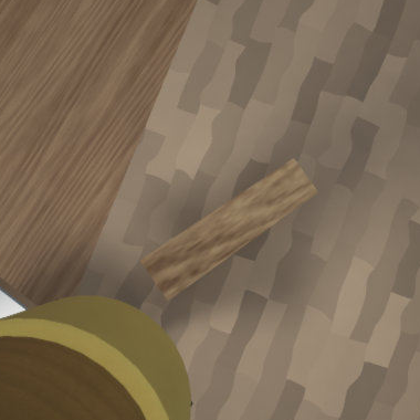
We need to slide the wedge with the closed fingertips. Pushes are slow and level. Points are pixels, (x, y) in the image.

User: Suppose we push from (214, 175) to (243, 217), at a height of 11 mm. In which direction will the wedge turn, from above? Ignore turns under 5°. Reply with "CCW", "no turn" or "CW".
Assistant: CW

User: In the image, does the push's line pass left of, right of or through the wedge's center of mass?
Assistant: Right of it
